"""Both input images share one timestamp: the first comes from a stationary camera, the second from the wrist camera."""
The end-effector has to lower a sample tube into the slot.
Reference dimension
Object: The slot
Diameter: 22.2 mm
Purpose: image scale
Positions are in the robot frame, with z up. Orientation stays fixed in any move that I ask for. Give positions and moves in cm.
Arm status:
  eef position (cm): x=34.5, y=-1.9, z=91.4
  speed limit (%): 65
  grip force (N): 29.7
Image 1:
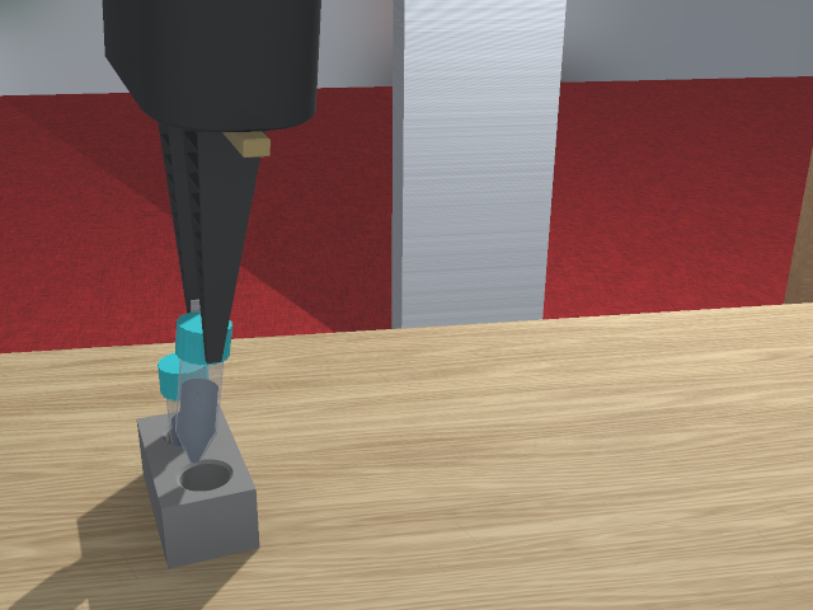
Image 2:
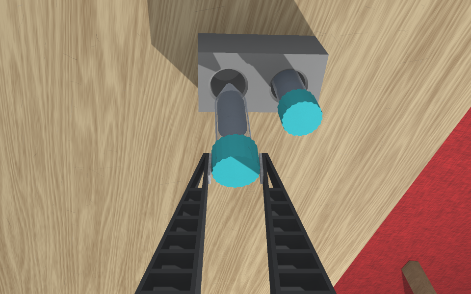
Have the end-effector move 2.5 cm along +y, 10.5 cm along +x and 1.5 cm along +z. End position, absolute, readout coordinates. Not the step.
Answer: x=45.0, y=0.6, z=92.9

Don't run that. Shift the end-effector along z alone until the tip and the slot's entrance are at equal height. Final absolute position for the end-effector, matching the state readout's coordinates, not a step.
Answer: x=34.5, y=-1.9, z=90.6
